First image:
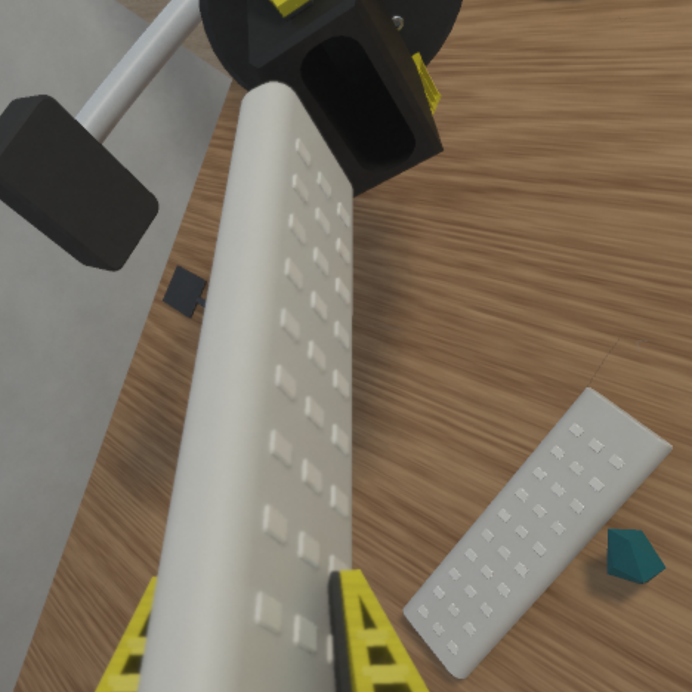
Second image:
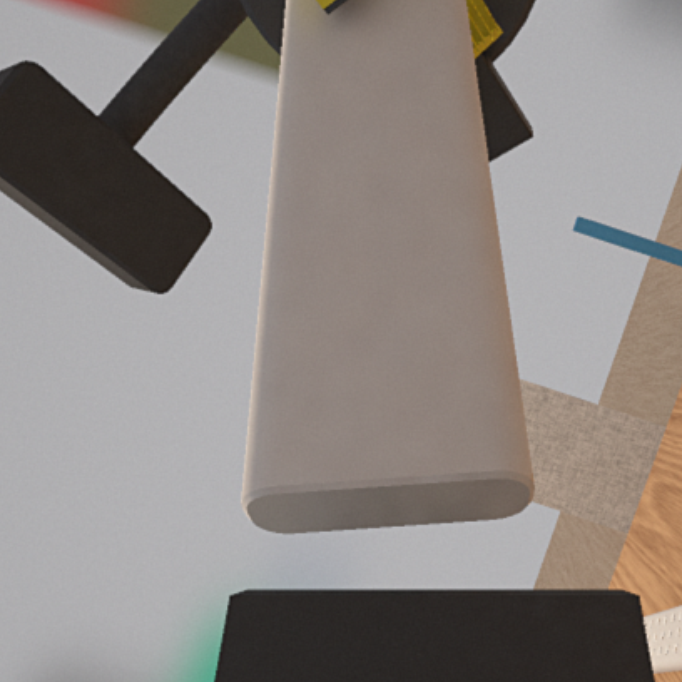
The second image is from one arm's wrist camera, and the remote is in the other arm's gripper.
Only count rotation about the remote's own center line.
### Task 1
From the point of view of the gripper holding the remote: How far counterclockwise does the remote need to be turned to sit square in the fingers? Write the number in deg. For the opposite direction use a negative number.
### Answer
-31

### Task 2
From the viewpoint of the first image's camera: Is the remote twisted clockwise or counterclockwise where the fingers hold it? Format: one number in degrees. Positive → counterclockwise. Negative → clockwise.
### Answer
+31

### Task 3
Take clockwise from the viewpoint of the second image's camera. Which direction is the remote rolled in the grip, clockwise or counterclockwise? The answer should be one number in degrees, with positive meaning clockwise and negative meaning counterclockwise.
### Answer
+31

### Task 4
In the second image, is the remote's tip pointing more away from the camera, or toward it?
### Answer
toward

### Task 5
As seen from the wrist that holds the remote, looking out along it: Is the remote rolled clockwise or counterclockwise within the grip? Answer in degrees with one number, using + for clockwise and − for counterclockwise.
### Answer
-31
